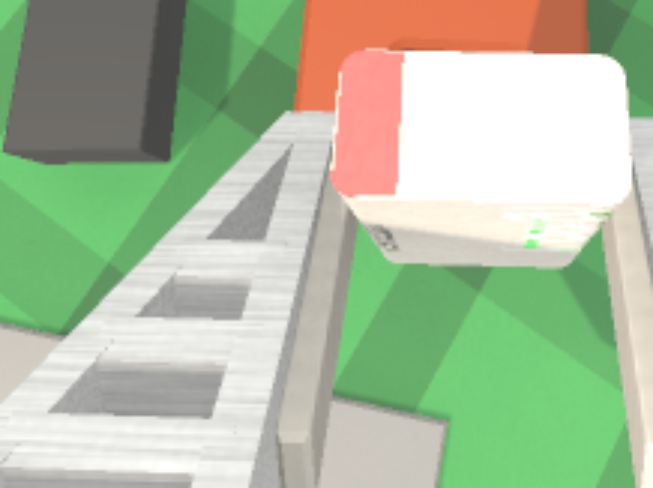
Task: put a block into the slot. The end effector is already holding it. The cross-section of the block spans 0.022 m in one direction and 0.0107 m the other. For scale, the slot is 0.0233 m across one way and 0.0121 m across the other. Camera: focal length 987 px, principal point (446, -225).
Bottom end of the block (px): (478, 214)
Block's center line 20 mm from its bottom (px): (479, 185)
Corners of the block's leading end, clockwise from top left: (386, 162), (571, 167), (575, 268), (380, 263)
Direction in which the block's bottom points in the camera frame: [0.02, 0.52, 0.85]
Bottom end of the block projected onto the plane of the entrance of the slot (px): (463, 228)

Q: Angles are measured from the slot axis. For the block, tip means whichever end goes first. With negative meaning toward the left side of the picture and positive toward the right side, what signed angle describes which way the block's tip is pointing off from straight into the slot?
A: +3°

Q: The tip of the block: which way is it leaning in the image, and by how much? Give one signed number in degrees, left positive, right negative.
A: -3°

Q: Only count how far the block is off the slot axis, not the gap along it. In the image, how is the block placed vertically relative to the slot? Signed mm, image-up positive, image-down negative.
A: -22 mm

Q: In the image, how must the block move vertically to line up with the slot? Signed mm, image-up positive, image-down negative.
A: +22 mm

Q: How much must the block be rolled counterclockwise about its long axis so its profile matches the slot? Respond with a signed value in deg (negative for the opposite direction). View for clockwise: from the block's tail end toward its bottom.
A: -1

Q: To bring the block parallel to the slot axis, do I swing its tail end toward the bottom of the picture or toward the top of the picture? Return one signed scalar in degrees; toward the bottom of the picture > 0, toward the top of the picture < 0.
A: 5
